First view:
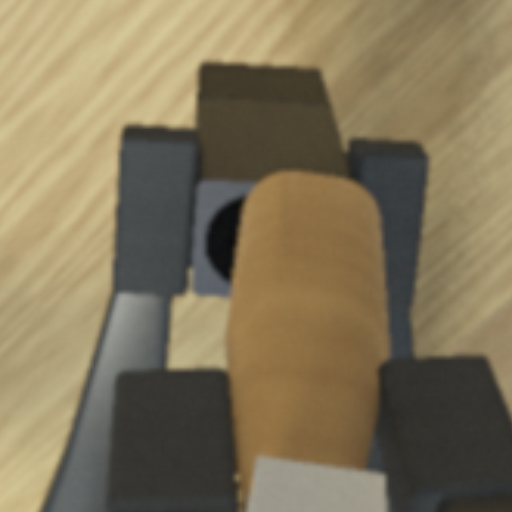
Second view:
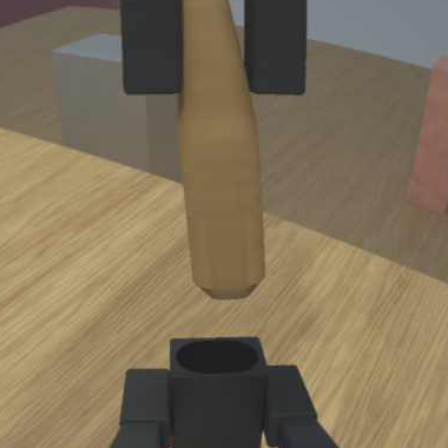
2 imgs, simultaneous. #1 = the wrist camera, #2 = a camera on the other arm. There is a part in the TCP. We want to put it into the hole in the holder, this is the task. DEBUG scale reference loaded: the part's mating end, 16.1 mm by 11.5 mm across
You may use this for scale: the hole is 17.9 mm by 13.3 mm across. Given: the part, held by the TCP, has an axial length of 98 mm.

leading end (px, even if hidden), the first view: (311, 207)
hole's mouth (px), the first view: (273, 243)
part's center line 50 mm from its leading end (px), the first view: (303, 420)
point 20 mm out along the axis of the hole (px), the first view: (281, 309)
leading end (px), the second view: (229, 292)
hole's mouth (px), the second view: (217, 356)
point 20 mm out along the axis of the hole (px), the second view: (219, 270)
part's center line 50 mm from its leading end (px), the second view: (210, 60)
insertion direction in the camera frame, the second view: [0.06, 0.90, 0.42]
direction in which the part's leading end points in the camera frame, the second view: [0.14, 0.89, 0.43]
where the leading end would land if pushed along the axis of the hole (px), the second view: (228, 334)
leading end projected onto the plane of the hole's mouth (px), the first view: (305, 177)

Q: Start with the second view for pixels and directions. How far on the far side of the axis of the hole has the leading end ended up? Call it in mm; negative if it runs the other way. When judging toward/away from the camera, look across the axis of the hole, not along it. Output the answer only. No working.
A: 9.5

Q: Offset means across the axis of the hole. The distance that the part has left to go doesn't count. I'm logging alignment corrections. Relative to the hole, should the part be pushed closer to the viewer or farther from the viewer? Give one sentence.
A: It should be pushed closer to the viewer.

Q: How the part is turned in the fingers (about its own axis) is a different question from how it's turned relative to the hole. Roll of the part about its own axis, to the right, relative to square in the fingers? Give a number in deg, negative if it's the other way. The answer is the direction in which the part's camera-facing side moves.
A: -9

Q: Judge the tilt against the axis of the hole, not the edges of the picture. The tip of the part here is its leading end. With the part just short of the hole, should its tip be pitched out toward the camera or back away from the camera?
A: Out toward the camera

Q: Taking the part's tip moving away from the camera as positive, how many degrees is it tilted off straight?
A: 2°

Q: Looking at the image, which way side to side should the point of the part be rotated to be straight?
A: Left

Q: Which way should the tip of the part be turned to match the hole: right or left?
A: Left

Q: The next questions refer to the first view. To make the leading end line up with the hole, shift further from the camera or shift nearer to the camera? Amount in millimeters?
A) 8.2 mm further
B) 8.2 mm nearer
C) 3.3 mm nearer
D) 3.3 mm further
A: A

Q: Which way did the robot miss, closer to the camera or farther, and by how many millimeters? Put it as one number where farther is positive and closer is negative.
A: -8.2 mm

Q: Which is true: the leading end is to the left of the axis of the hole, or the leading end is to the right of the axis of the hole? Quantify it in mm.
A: right, 5.4 mm
